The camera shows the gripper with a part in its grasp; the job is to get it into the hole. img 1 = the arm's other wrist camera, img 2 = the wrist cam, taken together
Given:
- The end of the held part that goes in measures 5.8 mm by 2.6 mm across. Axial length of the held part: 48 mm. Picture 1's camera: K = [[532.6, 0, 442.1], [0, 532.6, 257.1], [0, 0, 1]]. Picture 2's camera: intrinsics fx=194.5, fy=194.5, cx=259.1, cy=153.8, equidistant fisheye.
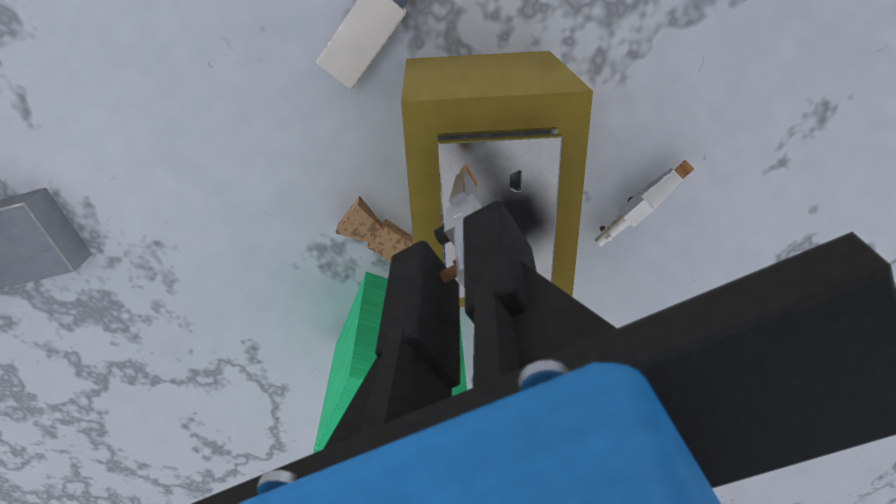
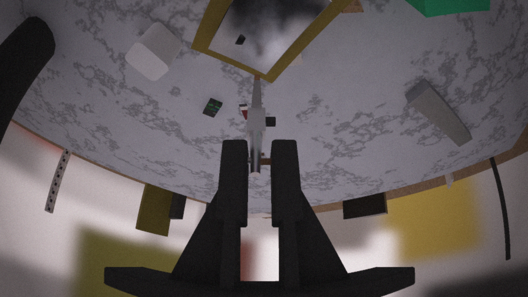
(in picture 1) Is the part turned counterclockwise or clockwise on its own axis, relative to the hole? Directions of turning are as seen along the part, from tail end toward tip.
Counterclockwise

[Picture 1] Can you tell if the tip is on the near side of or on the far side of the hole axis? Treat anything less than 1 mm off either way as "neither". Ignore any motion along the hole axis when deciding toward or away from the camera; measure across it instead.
Near side

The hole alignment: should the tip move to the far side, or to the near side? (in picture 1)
Far side

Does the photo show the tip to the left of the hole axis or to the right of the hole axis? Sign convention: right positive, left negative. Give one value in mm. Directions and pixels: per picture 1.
-12
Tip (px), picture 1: (467, 174)
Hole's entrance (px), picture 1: (515, 181)
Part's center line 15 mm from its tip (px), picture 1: (467, 200)
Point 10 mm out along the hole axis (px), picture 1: (521, 196)
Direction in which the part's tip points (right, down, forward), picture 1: [0.04, -0.53, 0.85]
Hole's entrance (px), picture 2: (240, 40)
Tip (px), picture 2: (257, 77)
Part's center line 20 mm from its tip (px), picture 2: (256, 110)
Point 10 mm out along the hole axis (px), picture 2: (237, 51)
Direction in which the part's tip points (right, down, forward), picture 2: [0.01, -0.90, 0.43]
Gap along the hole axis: 11 mm
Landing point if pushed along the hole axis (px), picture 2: (259, 63)
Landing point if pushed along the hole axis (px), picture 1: (464, 158)

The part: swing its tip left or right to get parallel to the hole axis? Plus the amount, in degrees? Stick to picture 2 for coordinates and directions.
4° right

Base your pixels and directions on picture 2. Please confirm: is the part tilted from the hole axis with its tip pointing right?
No

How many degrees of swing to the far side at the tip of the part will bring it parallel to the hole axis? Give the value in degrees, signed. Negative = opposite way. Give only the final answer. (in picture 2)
1
